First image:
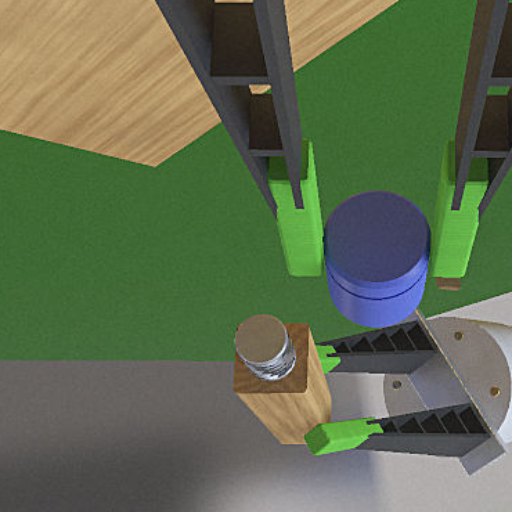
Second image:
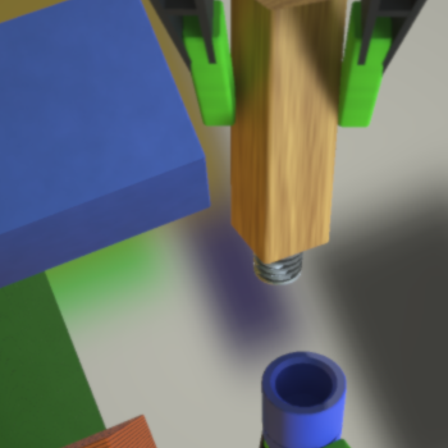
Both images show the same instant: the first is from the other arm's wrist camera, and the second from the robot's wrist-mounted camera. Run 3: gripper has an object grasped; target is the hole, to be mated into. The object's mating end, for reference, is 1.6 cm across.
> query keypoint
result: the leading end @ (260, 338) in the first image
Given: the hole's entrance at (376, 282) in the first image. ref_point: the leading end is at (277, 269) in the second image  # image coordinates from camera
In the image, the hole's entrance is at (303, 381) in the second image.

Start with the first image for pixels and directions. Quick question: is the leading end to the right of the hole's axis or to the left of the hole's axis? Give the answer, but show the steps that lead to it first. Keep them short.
Leading end at (260, 338), hole at (376, 282)
Gap along the axis ≈ 15.9 mm
Pushed straight in, it lands at (251, 315)
Its miss has a component of 128.5 px to the left
Scale that way ≈ 3.77 px/mm
Offset = 128.5 / 3.77 = 34.1 mm
Answer: left

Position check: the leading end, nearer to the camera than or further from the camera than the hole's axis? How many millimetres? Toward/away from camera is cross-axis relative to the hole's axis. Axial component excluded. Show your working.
The first image: leading end at (260, 338), hole at (376, 282)
The second image: leading end at (277, 269), hole at (303, 381)
Let g be the gap along the axis, d the offset away from the first image's camera, and s the offset to the right in the first image
s ≈ -34.1 mm
In the first image it looks 15.8 mm out along the axis: 0.44 g - 0.88 d - 0.18 s = 15.8
In the second image it looks 35.2 mm out along the axis: 0.66 g - 0.28 d - 0.7 s = 35.2
Solving: g = 15.9 mm, d = -3.0 mm
Answer: 3.0 mm nearer

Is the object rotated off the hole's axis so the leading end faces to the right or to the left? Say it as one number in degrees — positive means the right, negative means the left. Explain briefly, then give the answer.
Leading end at (260, 338)
50 mm back along its center line: (290, 391)
If it were straight, that would be at (282, 391)
The difference has a component of 8.2 px to the right
At about 2.83 px/mm, that's 8.2 / 2.83 = 2.9 mm
Its back end leans asin(2.9 / 50) = 3° that way, so its leading end points to the left
Answer: -3
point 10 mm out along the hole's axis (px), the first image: (376, 299)
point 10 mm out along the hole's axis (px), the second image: (304, 358)
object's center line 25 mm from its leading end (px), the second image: (280, 207)
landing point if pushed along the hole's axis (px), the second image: (277, 306)

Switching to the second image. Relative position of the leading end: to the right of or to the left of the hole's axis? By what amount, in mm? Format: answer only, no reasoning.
8.9 mm left

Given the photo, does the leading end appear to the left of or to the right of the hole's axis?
left
